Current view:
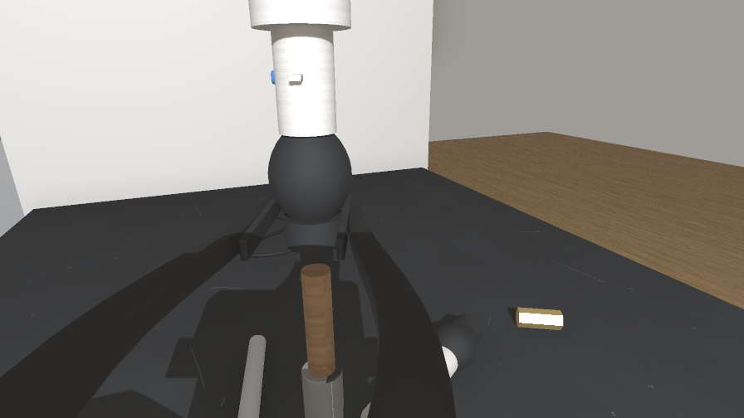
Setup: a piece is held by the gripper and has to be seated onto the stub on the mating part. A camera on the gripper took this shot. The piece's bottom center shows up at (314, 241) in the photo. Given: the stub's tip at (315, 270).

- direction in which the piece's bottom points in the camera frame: [0.01, 0.95, 0.33]
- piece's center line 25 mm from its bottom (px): (310, 171)
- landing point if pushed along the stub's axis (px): (316, 268)
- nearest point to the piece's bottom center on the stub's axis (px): (314, 243)
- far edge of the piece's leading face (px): (313, 231)
